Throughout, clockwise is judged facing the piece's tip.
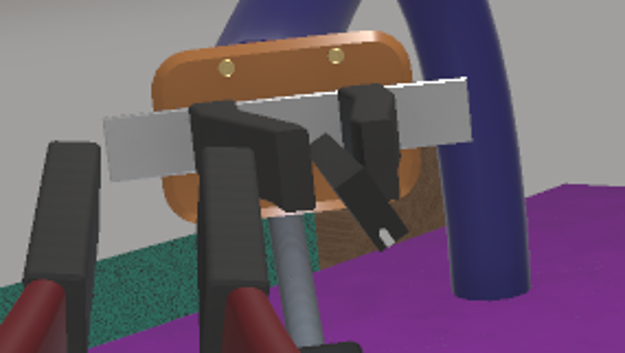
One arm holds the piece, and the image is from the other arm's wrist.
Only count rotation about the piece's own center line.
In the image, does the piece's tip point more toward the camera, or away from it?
Toward

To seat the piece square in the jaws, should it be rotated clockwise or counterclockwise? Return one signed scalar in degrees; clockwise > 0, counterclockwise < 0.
30
